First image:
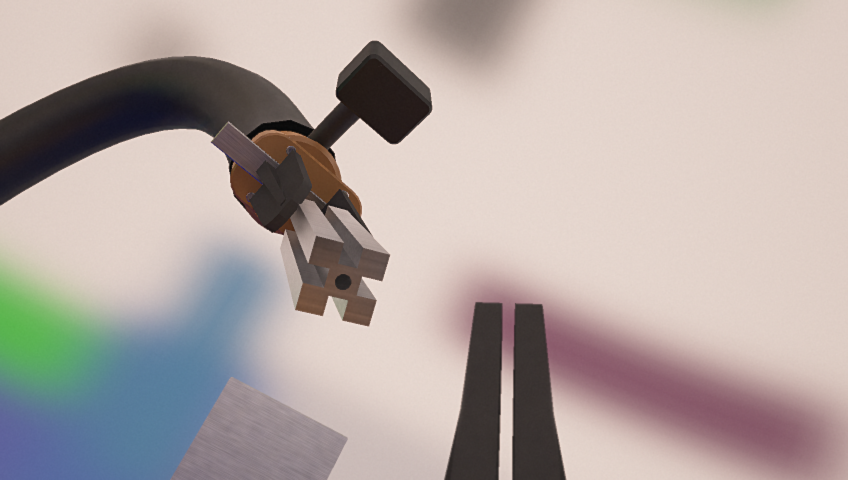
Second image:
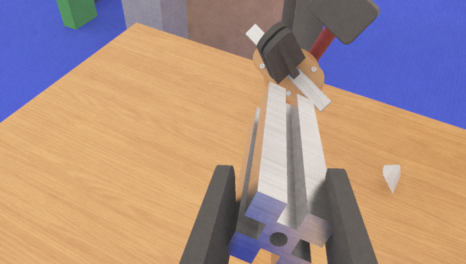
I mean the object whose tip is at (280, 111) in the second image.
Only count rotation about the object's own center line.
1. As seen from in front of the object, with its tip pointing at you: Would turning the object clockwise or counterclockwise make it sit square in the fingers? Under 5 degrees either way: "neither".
Clockwise
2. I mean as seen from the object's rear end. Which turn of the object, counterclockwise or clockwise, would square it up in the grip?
Counterclockwise
